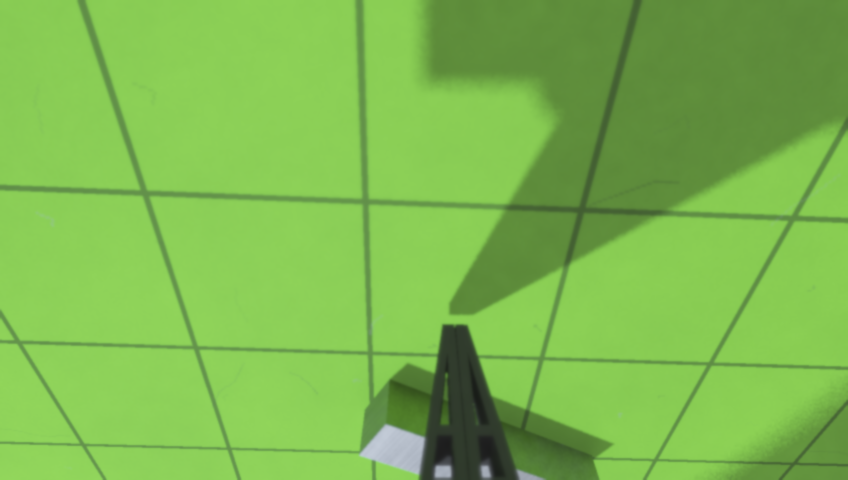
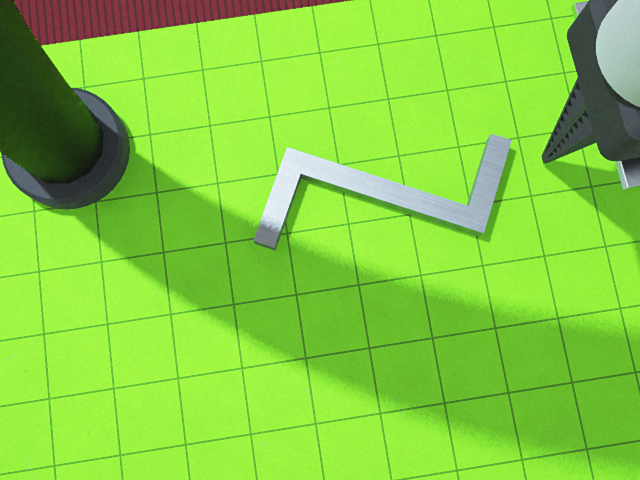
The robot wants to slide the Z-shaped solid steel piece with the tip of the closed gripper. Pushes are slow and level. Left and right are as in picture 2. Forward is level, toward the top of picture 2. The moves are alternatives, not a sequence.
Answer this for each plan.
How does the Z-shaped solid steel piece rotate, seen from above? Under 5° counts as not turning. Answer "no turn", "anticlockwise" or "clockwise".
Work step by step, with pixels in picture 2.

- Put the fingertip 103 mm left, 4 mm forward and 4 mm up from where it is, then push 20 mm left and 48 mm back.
Center of mass: [383, 192]
Path: [408, 152] to [382, 215]
Looking along the push, its line passes 6 mm left of the center of mass.
Pushing on the left turns it clockwise.
Answer: clockwise

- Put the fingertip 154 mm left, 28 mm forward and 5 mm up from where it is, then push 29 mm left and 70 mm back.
Center of mass: [383, 192]
Path: [338, 121] to [299, 212]
Looking along the push, its line passes 51 mm right of the center of mass.
Pushing on the right turns it counterclockwise.
Answer: anticlockwise

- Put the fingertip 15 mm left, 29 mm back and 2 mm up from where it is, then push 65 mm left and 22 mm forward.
Center of mass: [383, 192]
Path: [527, 197] to [437, 168]
Looking along the push, its line passes 30 mm right of the center of mass.
Pushing on the right turns it counterclockwise.
Answer: anticlockwise

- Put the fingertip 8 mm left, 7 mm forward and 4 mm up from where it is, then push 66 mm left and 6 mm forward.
Center of mass: [383, 192]
Path: [535, 148] to [446, 140]
Looking along the push, its line passes 44 mm right of the center of mass.
Pushing on the right turns it counterclockwise.
Answer: anticlockwise

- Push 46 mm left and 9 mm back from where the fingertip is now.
Center of mass: [383, 192]
Path: [544, 159] to [484, 171]
Looking along the push, its line passes 2 mm right of the center of mass.
That leaves almost no lever to turn it.
Answer: no turn

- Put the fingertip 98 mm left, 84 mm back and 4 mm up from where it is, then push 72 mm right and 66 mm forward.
Center of mass: [383, 192]
Path: [417, 269] to [513, 181]
Looking along the push, its line passes 59 mm right of the center of mass.
Pushing on the right turns it counterclockwise.
Answer: anticlockwise
